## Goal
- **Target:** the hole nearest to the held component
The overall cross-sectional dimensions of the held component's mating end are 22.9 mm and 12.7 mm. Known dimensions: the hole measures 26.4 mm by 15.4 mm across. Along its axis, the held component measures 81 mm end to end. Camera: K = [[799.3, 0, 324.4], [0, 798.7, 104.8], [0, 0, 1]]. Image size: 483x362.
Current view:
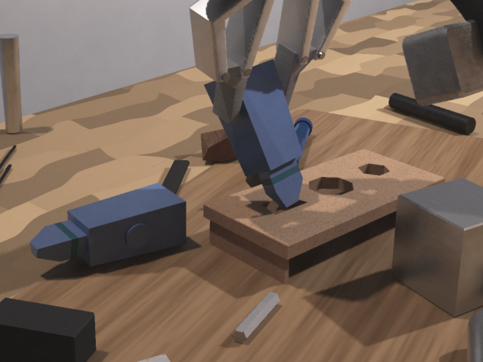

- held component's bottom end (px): (289, 204)
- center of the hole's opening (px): (282, 204)
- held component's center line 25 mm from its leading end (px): (273, 164)
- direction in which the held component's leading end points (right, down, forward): [0.35, 0.93, 0.07]
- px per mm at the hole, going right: 1.7
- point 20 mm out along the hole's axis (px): (283, 172)
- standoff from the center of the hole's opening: 1.7 mm
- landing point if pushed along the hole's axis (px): (289, 207)
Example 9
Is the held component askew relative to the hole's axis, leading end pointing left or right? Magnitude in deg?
right, 23 deg
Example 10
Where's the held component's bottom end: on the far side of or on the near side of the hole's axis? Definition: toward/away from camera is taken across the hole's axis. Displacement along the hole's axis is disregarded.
near side
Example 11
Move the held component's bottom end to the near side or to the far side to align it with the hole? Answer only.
far side
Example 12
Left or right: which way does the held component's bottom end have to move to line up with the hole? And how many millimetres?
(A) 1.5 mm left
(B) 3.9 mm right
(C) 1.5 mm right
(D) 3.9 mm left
D
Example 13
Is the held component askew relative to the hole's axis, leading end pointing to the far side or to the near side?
near side
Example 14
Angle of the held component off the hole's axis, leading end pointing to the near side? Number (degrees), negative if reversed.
+14
